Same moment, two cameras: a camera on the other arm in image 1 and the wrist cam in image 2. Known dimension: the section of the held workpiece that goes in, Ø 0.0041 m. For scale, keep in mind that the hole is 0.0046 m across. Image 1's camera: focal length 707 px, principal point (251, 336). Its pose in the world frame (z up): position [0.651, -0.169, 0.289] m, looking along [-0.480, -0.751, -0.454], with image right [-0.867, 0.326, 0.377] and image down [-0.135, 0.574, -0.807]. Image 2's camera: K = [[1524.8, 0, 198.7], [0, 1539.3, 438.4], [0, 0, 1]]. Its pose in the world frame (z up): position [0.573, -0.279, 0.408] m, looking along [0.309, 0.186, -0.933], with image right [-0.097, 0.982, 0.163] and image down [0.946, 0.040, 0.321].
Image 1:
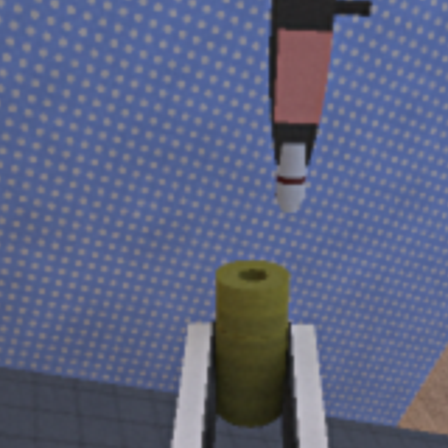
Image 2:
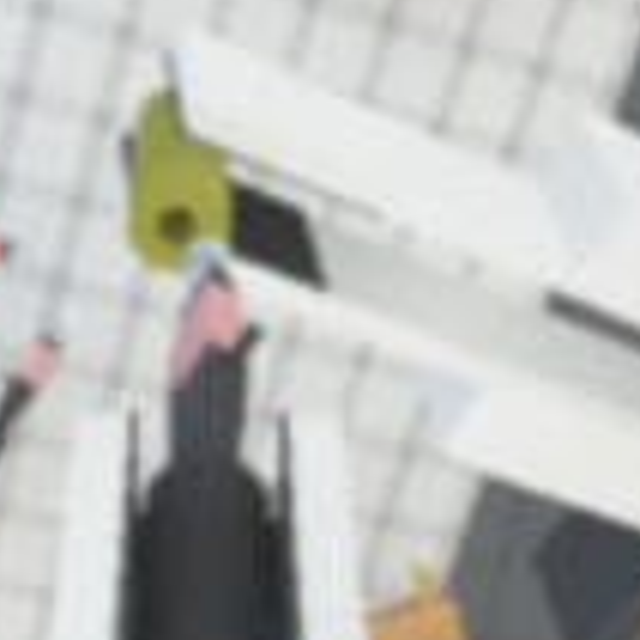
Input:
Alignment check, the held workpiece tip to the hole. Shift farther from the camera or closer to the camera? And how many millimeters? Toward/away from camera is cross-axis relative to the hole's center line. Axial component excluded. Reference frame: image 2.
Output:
Farther, 3.6 mm

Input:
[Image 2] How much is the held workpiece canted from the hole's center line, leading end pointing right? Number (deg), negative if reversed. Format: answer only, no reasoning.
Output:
0

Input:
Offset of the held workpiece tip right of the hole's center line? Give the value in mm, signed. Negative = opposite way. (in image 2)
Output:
3.2

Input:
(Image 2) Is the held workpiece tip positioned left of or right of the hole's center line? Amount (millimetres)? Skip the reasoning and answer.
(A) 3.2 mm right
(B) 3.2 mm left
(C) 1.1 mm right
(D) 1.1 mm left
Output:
A
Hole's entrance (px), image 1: (252, 274)
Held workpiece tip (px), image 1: (288, 210)
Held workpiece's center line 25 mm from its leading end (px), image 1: (302, 12)
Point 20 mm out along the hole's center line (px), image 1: (256, 136)
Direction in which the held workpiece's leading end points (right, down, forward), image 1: [-0.04, 0.88, 0.48]
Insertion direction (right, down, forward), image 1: [-0.02, 0.88, 0.48]
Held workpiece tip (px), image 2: (208, 248)
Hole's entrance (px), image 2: (177, 228)
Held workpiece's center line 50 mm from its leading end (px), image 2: (206, 589)
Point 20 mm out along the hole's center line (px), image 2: (172, 333)
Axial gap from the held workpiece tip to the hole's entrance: 10.3 mm
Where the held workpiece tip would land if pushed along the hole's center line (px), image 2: (208, 198)
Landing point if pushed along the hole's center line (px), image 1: (285, 278)

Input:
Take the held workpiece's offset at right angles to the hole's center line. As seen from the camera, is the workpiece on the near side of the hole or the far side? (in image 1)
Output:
near
